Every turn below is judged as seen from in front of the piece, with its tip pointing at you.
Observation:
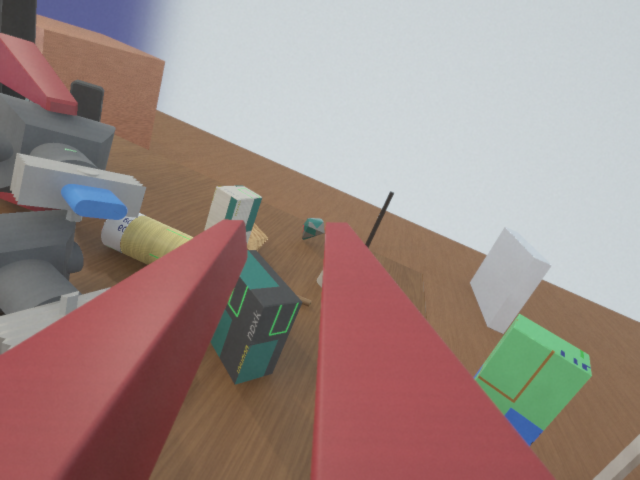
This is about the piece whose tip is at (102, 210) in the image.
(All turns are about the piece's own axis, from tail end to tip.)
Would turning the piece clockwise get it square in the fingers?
no

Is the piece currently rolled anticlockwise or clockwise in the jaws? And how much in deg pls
clockwise, 7°

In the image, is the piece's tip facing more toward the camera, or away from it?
toward
